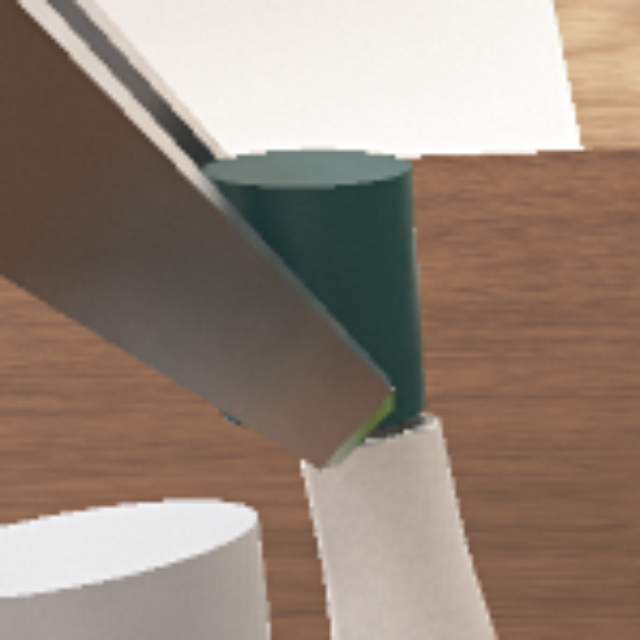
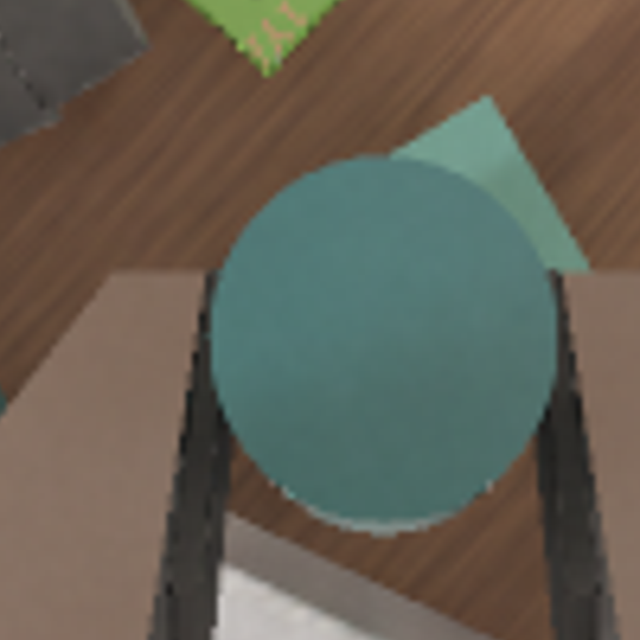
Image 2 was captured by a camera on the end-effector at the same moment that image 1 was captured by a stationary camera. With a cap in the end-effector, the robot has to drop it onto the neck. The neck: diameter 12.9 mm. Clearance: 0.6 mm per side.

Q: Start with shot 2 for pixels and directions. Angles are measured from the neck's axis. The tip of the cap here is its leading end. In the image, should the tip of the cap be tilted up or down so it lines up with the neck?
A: up
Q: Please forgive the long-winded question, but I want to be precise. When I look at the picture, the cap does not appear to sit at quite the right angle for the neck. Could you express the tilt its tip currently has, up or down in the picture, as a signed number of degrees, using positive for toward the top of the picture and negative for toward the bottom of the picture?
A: -8°
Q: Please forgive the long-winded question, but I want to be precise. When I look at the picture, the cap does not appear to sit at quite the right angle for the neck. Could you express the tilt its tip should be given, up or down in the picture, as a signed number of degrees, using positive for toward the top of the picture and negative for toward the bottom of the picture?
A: +8°
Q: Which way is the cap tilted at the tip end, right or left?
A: Left
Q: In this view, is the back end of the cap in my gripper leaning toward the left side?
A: No
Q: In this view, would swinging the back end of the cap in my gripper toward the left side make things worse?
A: No
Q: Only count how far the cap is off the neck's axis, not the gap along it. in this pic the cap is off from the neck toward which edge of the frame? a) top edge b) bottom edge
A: b
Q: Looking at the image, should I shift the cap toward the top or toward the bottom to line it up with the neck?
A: Shift it toward the top of the image.
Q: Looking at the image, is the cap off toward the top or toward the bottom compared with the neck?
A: It's off toward the bottom of the image.
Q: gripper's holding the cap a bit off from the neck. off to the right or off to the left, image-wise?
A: to the left
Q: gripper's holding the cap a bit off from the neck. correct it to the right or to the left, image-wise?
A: to the right
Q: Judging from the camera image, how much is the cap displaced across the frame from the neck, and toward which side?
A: 1.8 mm toward the left
